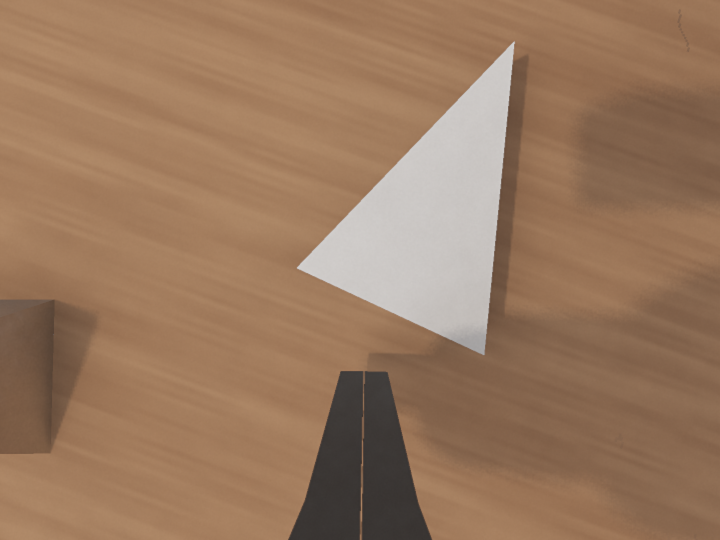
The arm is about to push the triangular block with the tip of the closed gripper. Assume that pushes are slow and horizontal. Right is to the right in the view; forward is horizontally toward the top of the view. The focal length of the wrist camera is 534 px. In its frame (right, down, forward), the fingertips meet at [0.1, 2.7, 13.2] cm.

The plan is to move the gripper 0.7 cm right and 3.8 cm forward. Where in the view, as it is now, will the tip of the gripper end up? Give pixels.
[393, 226]

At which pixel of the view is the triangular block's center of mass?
[428, 224]

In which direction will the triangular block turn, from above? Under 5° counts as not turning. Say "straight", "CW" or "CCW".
CW

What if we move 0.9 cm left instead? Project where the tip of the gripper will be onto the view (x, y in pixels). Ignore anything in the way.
[326, 380]
